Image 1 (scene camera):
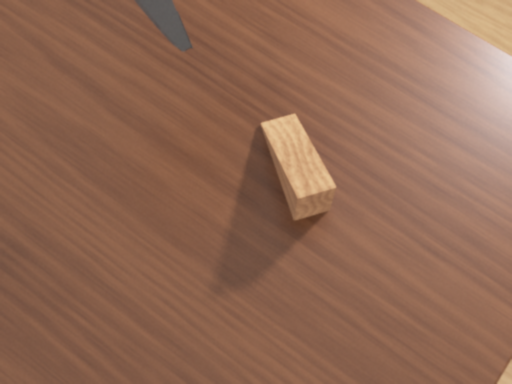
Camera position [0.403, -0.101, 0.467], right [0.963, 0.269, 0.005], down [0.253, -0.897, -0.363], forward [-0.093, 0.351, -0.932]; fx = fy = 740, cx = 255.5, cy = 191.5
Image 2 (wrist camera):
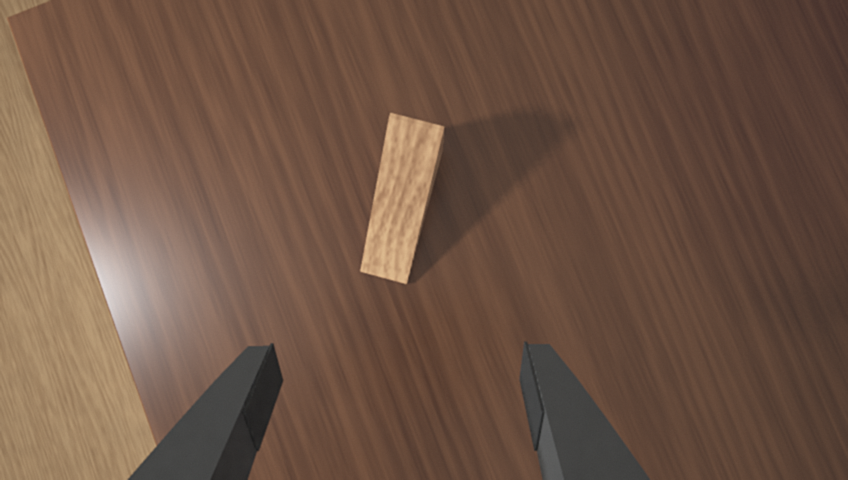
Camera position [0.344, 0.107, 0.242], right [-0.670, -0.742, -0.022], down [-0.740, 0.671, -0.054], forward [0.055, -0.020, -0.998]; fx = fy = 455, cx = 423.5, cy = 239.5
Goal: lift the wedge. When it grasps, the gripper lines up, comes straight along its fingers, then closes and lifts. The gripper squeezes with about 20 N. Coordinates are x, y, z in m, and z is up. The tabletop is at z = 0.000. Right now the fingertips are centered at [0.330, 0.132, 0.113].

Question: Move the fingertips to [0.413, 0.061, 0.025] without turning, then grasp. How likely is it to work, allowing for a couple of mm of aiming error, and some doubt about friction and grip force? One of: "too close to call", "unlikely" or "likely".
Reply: too close to call

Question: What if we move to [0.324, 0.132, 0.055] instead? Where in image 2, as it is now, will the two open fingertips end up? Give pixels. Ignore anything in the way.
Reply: [337, 342] and [503, 341]

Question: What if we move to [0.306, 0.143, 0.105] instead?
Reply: [312, 442] and [542, 442]

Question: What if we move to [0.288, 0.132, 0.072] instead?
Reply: [392, 424] and [578, 424]
